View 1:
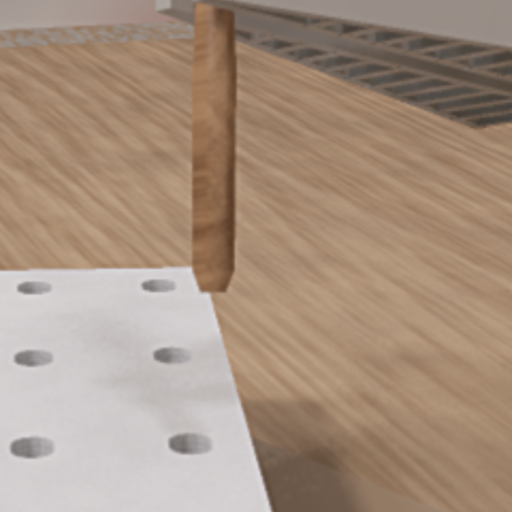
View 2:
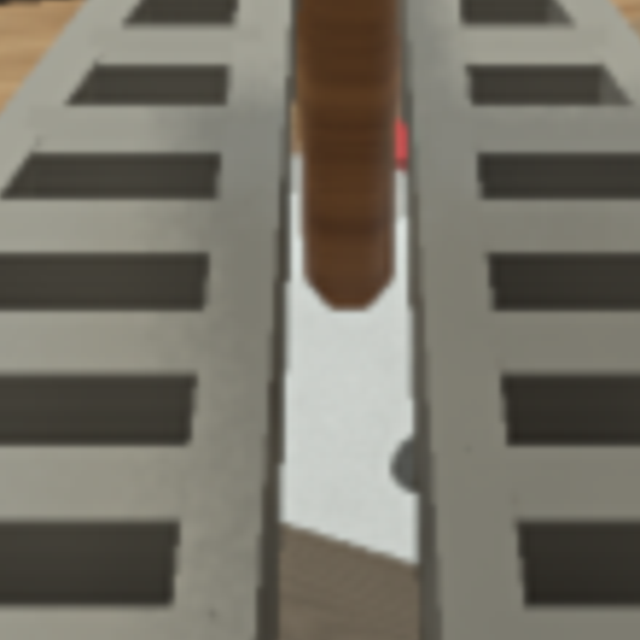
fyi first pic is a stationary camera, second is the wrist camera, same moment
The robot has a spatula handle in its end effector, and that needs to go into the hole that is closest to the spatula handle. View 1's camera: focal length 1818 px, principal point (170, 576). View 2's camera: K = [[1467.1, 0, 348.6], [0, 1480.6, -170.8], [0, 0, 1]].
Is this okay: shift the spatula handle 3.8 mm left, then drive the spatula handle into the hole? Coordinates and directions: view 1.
Not yet. Tilt the spatula handle's rear end 18 degrees towards the camera, pivoting on its lower end. Turn it 25 degrees clockwise, as seen from its rear end. Then make that move, and push it straight in.
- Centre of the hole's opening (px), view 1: (190, 443)
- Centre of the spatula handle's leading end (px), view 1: (212, 292)
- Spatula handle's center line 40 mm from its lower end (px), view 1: (214, 63)
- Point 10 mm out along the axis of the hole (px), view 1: (191, 393)
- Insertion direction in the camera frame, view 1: [0.00, 0.90, 0.43]
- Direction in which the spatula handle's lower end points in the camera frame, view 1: [0.00, 0.99, 0.13]
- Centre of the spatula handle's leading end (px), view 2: (348, 295)
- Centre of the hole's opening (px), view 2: (437, 464)
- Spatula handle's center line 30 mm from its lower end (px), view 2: (348, 79)
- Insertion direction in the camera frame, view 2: [0.26, 0.86, 0.44]
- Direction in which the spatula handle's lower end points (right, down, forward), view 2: [0.00, 0.80, 0.60]
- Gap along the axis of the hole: 29.1 mm
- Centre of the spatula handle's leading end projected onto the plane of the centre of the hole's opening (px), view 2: (420, 492)
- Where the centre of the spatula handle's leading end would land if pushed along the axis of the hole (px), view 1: (211, 444)
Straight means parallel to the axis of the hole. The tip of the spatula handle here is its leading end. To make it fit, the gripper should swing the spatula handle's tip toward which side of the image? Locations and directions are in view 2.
Right
